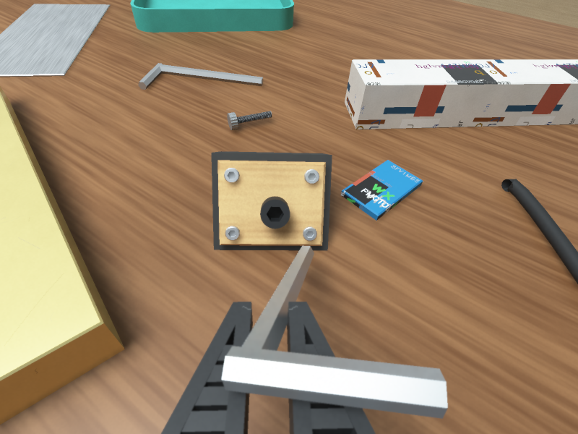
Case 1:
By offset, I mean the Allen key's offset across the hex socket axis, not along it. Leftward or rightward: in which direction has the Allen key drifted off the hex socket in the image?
Rightward
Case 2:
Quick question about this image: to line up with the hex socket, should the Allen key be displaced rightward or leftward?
It should be displaced leftward.
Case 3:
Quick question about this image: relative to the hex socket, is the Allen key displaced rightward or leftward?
It's displaced rightward.
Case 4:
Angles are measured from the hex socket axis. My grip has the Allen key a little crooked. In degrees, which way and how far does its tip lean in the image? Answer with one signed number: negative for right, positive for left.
-12°
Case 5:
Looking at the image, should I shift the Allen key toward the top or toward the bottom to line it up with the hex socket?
Shift it toward the top of the image.
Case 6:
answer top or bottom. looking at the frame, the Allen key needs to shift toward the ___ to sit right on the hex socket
top
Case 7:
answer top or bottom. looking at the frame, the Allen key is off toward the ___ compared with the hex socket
bottom
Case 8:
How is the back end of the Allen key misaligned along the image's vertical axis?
Tilted up
